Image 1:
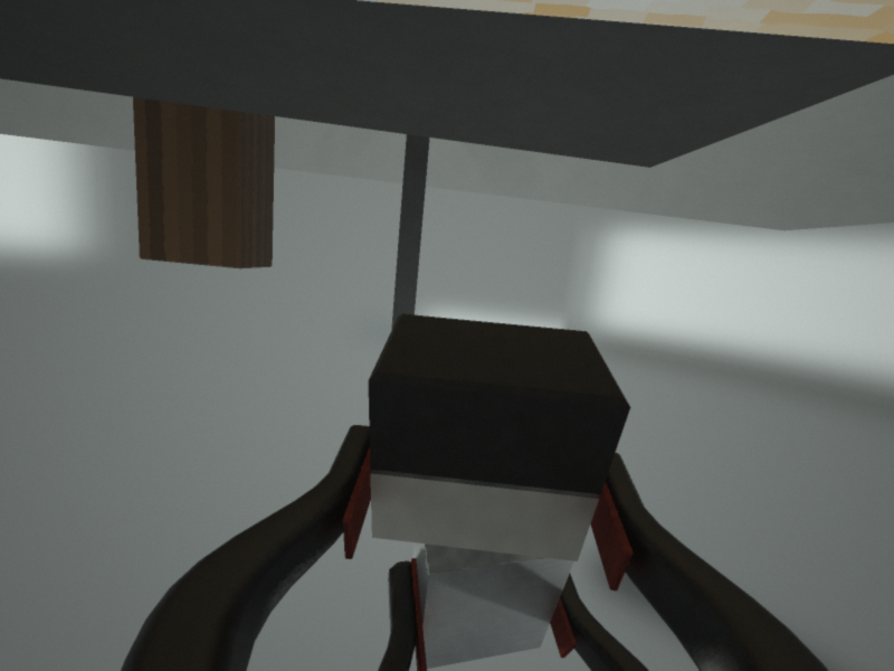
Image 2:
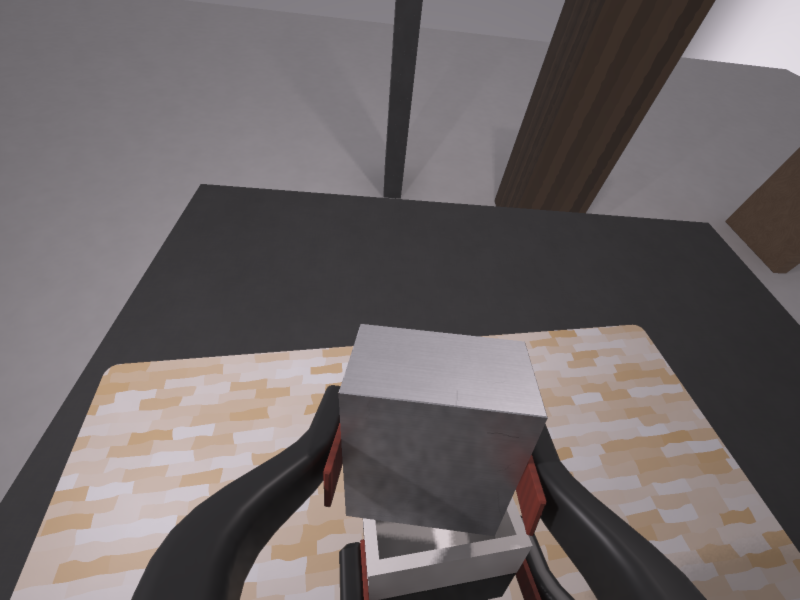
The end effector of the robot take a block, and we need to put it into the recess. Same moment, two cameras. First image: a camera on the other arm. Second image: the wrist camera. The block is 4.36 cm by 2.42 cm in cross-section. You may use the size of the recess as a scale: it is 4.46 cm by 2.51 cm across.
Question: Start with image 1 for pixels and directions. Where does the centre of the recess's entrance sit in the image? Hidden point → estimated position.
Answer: (474, 497)

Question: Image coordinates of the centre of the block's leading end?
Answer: (493, 524)

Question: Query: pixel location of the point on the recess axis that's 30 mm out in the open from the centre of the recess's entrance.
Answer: (465, 562)

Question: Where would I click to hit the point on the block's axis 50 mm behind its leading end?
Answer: (473, 614)

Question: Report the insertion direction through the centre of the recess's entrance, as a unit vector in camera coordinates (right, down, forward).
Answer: [0.07, -0.89, -0.45]

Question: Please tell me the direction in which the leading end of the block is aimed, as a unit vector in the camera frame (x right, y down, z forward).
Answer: [0.09, -0.88, -0.46]

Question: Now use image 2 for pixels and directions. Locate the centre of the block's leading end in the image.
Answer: (421, 485)

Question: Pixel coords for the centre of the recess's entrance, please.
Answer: (439, 505)

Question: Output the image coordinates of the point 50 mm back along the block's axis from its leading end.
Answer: (439, 374)

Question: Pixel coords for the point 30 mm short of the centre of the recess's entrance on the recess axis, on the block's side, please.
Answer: (450, 455)

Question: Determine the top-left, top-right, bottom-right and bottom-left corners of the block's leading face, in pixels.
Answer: (361, 443), (485, 459), (494, 536), (345, 516)

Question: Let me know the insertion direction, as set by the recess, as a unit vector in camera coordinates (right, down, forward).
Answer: [-0.04, 0.82, 0.57]

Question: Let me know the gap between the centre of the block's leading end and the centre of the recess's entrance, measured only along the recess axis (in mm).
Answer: 12.3 mm

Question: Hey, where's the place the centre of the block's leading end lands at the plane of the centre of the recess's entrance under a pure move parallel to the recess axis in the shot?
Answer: (418, 504)

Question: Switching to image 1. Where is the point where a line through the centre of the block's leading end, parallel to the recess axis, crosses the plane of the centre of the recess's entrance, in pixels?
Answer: (498, 496)

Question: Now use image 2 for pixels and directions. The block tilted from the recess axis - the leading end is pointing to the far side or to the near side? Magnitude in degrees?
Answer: Near side, 1 deg

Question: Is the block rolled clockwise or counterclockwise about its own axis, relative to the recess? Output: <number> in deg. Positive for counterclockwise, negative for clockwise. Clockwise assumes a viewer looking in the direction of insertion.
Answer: -15

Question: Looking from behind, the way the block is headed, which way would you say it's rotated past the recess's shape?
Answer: Clockwise.

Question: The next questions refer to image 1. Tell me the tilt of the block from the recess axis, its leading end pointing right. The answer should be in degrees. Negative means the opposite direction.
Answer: 1

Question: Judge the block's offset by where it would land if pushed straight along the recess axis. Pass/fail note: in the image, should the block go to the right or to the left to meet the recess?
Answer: To the left

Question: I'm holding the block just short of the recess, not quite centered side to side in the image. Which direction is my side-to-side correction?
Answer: Leftward.
